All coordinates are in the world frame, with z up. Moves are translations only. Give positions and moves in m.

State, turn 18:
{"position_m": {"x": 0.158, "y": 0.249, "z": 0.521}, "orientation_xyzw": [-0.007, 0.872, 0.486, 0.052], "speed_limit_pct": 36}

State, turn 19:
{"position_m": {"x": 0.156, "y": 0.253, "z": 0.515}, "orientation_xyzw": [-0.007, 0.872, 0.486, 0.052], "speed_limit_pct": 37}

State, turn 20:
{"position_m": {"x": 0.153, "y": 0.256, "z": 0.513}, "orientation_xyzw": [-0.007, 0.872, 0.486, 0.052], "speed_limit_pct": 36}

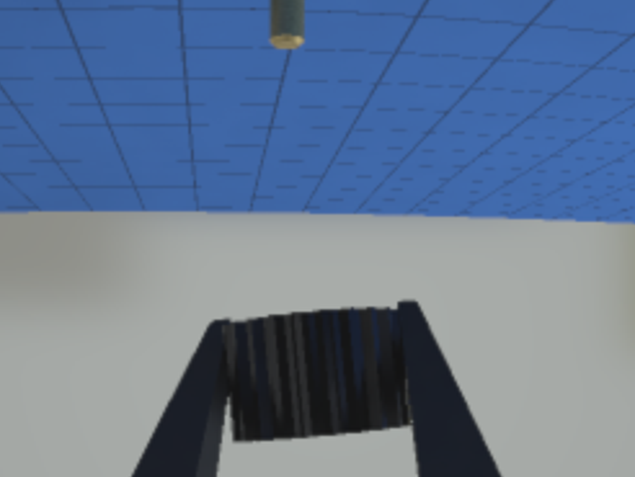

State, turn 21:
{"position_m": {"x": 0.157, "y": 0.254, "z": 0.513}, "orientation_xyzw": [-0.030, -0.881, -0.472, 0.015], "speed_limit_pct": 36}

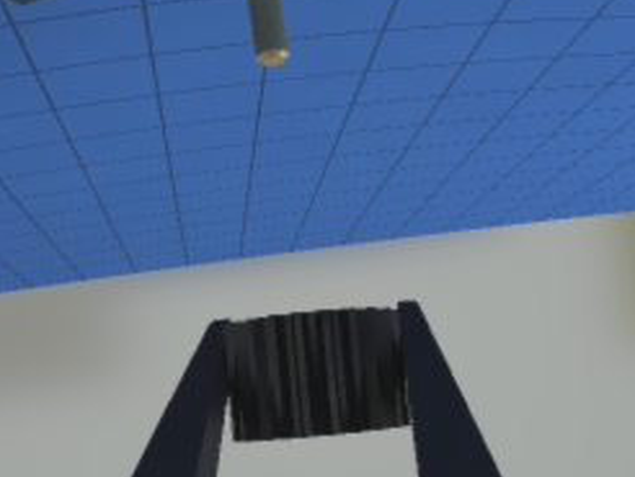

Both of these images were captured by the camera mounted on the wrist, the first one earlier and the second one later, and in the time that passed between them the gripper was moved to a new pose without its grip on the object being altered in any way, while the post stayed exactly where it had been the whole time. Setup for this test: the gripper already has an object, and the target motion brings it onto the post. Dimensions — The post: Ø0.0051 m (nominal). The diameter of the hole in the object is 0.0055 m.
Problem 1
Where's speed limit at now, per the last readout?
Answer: 36%
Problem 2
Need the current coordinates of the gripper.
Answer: {"x": 0.157, "y": 0.254, "z": 0.513}
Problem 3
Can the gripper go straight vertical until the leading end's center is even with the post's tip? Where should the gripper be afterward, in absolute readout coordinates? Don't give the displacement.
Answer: {"x": 0.157, "y": 0.254, "z": 0.474}
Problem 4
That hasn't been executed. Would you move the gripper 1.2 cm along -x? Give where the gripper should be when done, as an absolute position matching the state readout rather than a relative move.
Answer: {"x": 0.145, "y": 0.254, "z": 0.513}
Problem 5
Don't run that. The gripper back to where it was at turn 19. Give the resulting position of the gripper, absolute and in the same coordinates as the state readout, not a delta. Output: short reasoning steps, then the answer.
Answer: Now at {"x": 0.157, "y": 0.254, "z": 0.513}
Move by {"x": -0.001, "y": -0.001, "z": 0.002}
x: 0.157 - 0.001 = 0.156
y: 0.254 - 0.001 = 0.253
z: 0.513 + 0.002 = 0.515
Answer: {"x": 0.156, "y": 0.253, "z": 0.515}
